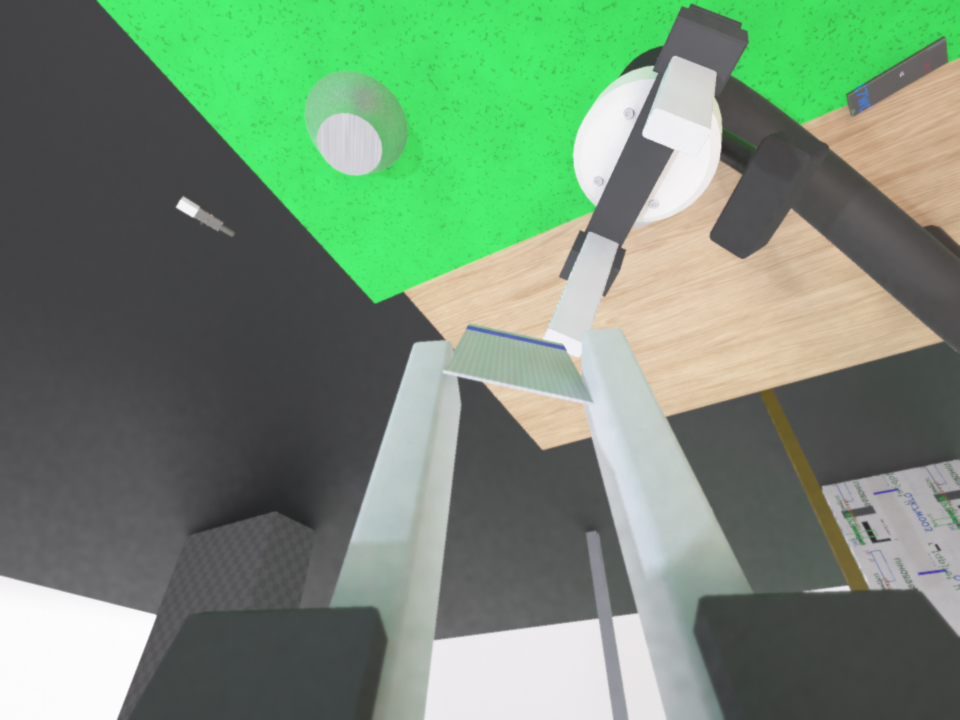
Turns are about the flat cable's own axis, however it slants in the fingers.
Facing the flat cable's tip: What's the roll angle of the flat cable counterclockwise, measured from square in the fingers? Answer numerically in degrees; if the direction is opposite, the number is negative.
17

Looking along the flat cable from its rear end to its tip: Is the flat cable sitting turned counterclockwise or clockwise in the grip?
Clockwise
